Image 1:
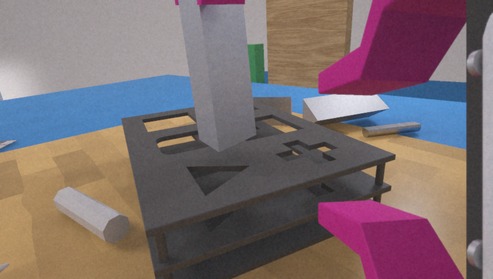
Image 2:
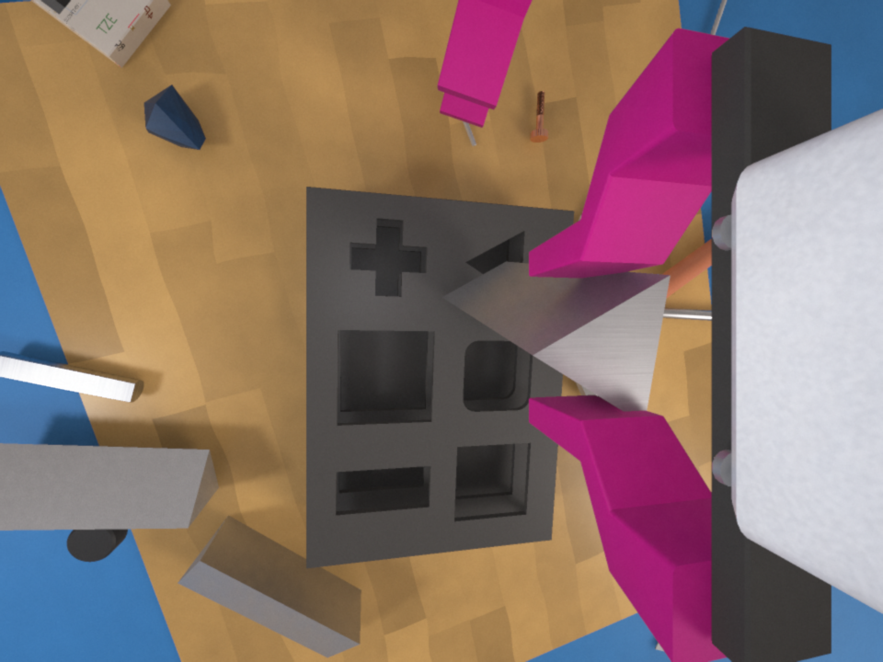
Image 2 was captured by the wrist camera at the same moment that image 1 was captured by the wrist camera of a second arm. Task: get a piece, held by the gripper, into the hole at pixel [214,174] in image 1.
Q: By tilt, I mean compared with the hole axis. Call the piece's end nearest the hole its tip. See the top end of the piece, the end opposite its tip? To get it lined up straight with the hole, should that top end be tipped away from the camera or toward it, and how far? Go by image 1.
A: Toward the camera, 6 degrees.
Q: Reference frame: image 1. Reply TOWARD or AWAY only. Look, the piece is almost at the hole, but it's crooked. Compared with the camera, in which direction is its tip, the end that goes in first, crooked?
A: TOWARD
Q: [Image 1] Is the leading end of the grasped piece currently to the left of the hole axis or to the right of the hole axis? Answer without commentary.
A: right
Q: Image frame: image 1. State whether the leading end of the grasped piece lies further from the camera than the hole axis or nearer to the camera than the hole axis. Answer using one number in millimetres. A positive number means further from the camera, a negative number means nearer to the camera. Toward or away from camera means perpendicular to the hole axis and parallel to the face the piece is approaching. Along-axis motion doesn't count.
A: 23.8
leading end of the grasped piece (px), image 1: (225, 141)
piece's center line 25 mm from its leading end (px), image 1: (220, 103)
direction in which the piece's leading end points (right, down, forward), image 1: [0.10, 0.96, 0.25]
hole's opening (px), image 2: (504, 264)
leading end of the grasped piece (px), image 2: (483, 297)
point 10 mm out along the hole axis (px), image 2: (510, 263)
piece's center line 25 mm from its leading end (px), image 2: (499, 304)
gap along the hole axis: 11.3 mm
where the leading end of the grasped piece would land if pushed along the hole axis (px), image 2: (477, 297)
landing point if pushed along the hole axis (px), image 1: (226, 157)
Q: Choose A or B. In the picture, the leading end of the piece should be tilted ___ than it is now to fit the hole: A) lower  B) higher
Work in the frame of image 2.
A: A
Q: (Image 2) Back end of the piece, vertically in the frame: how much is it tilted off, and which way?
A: 6°, down
